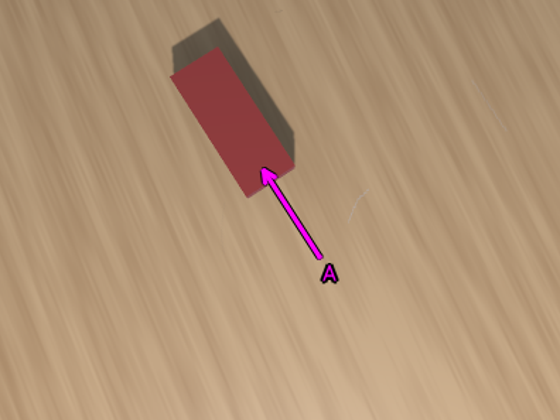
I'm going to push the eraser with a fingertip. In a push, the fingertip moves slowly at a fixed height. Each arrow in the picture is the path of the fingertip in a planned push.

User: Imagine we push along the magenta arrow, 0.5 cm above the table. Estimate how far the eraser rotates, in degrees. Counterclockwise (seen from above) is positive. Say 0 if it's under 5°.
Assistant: 0
